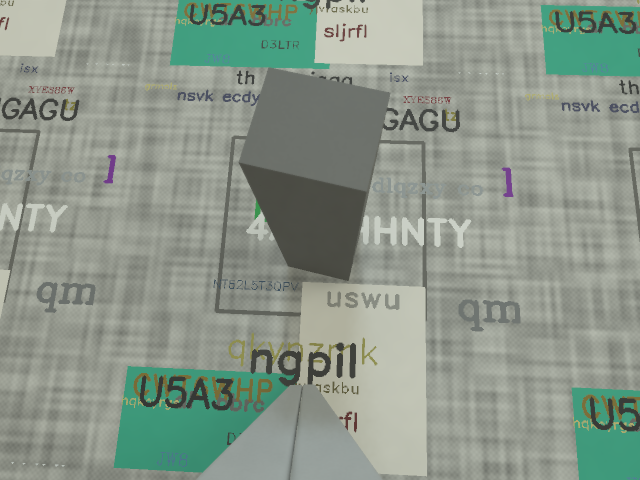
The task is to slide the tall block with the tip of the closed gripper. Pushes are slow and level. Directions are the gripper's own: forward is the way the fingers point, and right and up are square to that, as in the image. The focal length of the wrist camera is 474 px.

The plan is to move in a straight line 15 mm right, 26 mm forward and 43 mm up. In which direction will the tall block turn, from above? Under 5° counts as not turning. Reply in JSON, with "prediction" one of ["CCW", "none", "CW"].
{"prediction": "CCW"}

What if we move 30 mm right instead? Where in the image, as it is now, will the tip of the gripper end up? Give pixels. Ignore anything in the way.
(393, 401)
